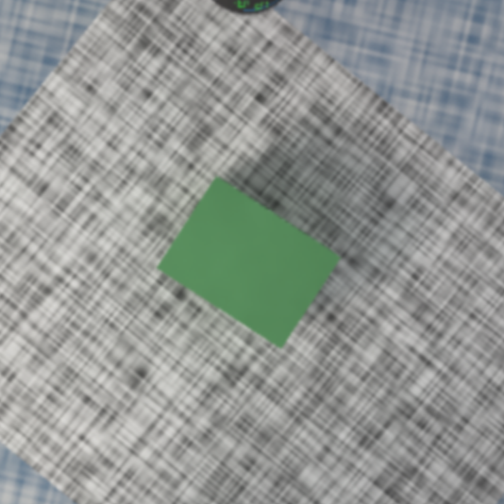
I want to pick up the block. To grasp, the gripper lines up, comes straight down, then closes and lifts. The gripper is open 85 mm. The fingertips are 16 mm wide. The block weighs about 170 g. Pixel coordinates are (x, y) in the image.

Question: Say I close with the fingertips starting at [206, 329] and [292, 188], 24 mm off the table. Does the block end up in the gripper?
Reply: Yes
